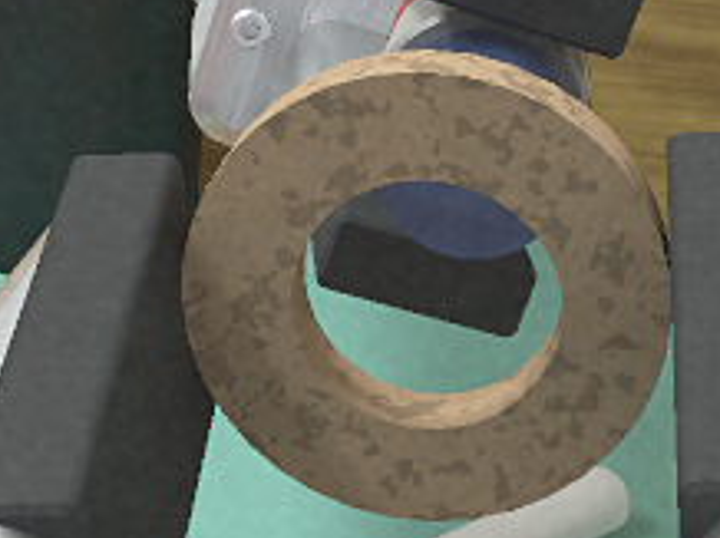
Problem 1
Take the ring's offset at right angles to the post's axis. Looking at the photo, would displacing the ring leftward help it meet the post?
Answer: No

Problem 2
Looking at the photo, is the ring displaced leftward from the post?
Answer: Yes

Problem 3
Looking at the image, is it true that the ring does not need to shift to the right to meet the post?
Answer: No

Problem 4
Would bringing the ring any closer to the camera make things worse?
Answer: No

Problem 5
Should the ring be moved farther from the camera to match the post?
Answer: No

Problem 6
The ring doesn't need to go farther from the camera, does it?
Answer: No, it doesn't.

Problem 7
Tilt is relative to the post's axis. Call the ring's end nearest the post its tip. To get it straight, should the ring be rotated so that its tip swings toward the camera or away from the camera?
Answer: Away from the camera

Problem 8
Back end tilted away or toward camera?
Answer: away
